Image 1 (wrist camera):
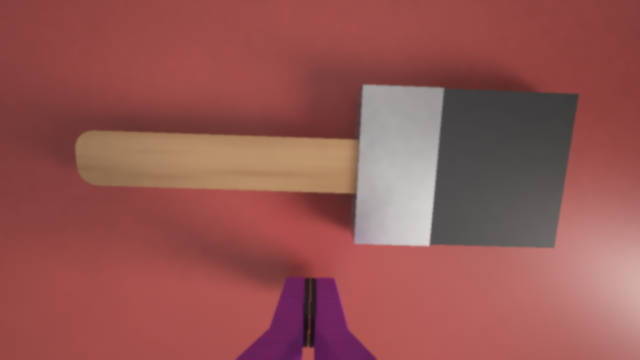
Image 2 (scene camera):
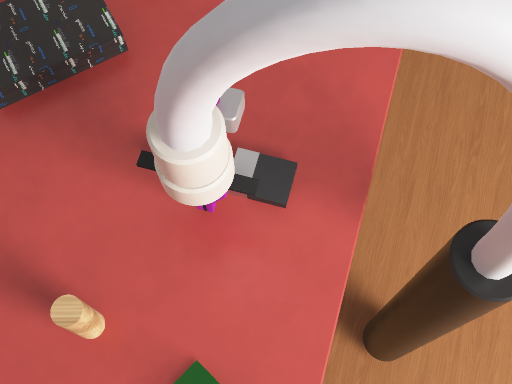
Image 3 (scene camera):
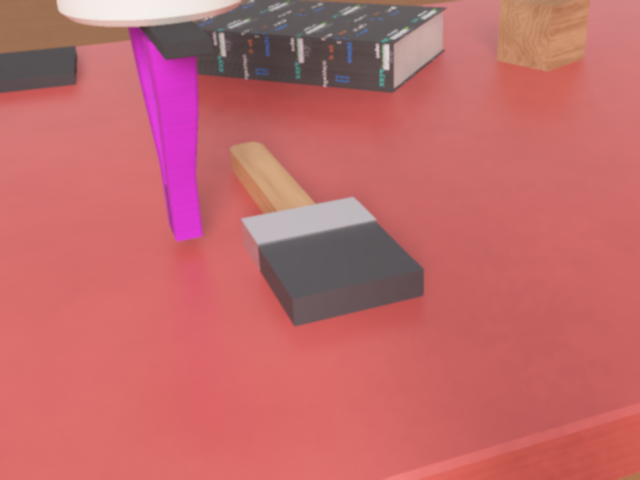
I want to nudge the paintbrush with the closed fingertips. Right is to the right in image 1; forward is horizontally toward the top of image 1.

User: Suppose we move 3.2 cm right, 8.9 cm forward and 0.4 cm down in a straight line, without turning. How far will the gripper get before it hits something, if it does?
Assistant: About 1.8 cm
